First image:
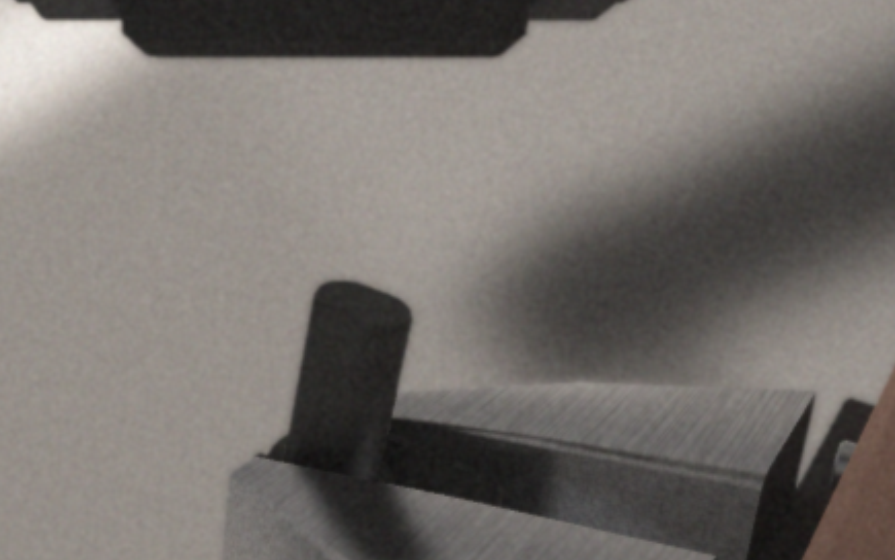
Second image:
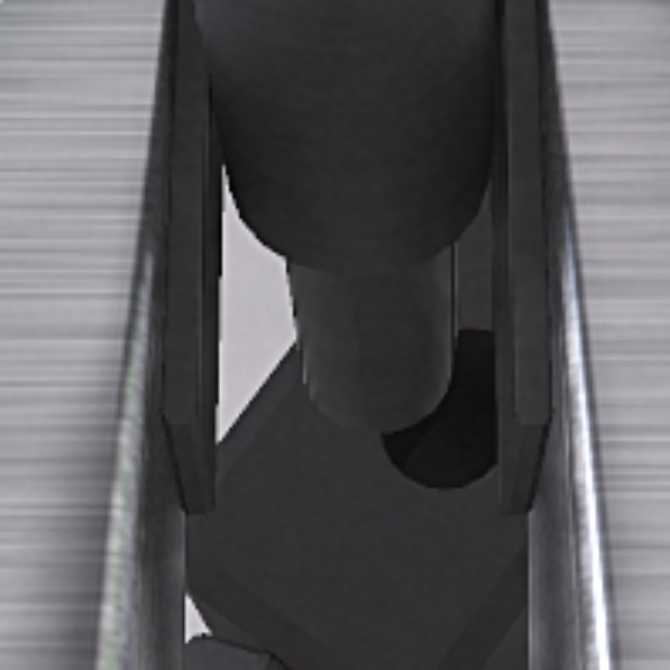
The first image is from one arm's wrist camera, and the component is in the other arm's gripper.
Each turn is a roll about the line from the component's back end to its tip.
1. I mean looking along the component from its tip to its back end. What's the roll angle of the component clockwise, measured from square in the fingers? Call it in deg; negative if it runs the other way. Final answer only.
-8.0
